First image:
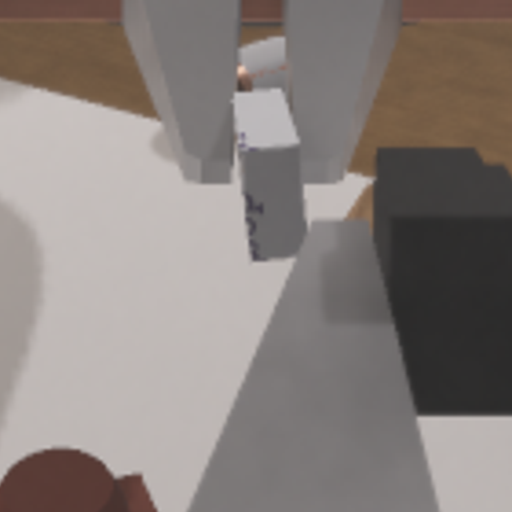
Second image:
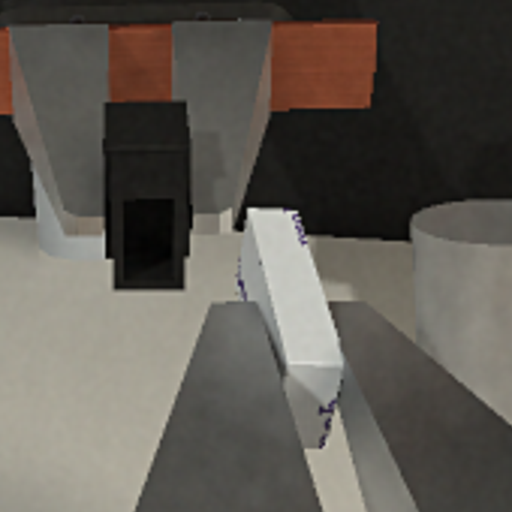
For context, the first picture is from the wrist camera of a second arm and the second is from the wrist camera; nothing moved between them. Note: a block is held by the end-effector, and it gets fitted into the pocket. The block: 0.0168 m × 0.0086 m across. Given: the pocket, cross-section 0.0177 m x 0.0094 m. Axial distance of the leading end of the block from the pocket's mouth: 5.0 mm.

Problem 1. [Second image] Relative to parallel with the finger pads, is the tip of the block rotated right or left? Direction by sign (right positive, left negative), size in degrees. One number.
-3
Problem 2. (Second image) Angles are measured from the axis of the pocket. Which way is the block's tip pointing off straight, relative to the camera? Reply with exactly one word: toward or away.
toward
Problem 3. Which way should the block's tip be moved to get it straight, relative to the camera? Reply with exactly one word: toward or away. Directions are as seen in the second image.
away
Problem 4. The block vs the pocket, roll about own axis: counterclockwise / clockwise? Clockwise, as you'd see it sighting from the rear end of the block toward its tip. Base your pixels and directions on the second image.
Clockwise
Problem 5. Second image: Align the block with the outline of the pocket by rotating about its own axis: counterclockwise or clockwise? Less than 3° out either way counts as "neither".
Counterclockwise
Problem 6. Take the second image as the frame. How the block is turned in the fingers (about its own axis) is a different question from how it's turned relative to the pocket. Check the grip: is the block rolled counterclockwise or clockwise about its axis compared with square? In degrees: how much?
Clockwise, 6°
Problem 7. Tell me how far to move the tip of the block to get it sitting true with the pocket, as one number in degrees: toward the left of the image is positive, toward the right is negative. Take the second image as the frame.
-2°
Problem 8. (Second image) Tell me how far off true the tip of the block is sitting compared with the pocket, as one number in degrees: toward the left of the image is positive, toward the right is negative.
2°
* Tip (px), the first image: (274, 204)
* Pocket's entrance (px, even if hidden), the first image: (422, 222)
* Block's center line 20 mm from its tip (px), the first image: (267, 170)
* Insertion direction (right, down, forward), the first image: [-0.01, 0.26, -0.96]
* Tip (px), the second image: (265, 248)
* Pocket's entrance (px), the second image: (148, 241)
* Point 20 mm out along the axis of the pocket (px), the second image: (151, 302)
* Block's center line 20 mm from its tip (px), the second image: (282, 314)
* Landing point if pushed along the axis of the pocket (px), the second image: (262, 234)
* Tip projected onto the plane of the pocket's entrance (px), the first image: (275, 215)
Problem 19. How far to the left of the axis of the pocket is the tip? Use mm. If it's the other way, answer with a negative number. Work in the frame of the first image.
20
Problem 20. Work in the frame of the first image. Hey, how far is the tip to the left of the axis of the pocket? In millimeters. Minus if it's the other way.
20
